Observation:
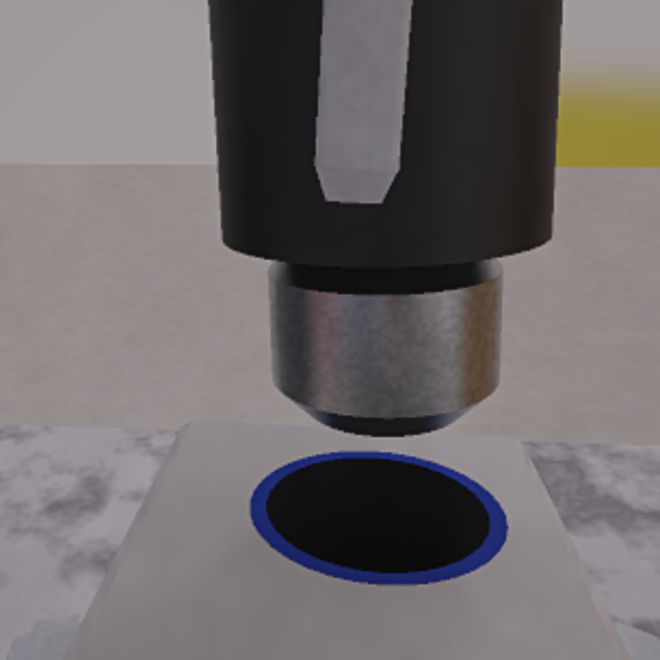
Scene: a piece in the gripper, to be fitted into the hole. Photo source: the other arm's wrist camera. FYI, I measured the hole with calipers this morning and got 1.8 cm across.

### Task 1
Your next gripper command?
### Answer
Swing the piece's back end 3° to the right, pivoting on its tip. Shift the piece 1.2 mm nearer to the camera. Then slide it straight in.
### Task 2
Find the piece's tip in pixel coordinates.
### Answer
(383, 403)
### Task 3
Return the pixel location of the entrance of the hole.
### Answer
(376, 507)
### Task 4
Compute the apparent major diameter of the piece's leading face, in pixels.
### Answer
156
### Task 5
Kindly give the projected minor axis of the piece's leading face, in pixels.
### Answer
61
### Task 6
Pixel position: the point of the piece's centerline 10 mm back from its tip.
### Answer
(383, 282)
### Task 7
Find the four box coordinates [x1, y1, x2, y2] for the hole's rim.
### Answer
[266, 457, 489, 573]
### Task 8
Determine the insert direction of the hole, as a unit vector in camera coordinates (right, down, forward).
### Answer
[-0.02, 0.97, 0.24]
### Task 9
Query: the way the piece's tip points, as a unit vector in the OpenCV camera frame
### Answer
[0.04, 0.97, 0.24]
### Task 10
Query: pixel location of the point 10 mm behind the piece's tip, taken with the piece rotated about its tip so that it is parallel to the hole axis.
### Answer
(390, 282)
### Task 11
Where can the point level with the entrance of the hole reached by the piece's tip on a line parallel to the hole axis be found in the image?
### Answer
(378, 500)
